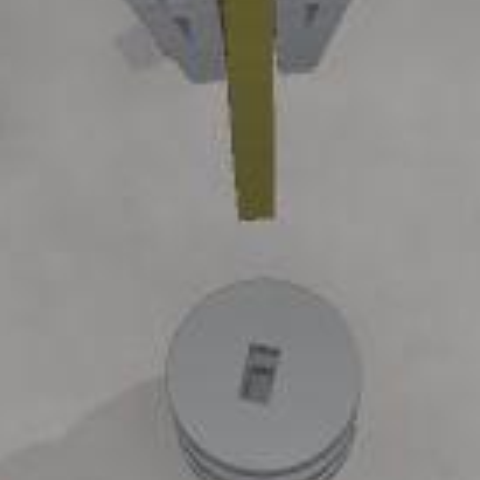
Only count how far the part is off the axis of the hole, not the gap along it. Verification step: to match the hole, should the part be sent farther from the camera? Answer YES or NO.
NO
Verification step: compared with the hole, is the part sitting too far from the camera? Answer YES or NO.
YES
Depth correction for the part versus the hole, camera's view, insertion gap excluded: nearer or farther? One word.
nearer
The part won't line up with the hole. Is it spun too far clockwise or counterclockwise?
It's spun 18° too far counterclockwise.
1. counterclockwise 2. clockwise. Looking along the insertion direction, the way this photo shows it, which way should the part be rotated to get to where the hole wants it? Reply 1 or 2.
2
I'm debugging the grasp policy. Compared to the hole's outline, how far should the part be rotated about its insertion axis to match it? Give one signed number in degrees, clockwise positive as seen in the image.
18°
